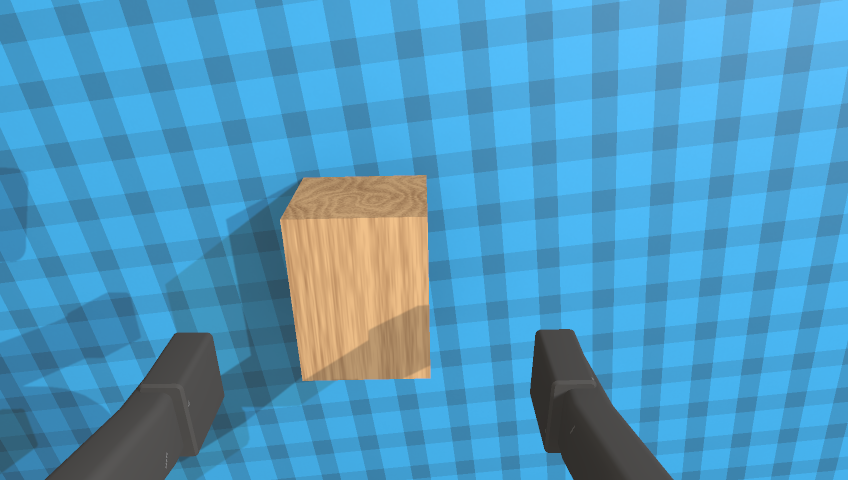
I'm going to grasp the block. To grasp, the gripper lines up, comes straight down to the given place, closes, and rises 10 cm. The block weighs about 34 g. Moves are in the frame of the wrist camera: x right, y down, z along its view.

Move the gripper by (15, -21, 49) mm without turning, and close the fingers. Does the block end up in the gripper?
No
